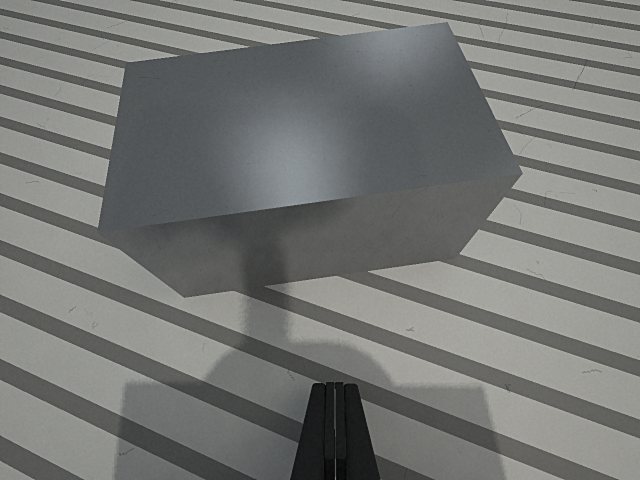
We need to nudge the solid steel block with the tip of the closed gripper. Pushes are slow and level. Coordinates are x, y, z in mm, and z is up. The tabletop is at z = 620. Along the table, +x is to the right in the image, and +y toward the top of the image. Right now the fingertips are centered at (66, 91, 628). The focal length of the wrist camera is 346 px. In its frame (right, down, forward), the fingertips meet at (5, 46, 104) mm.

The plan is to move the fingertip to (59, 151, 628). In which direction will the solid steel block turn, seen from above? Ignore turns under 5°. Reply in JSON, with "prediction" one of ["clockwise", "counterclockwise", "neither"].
{"prediction": "neither"}

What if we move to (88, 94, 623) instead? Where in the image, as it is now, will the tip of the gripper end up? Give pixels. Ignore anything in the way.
(405, 382)

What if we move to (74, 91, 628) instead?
(362, 394)
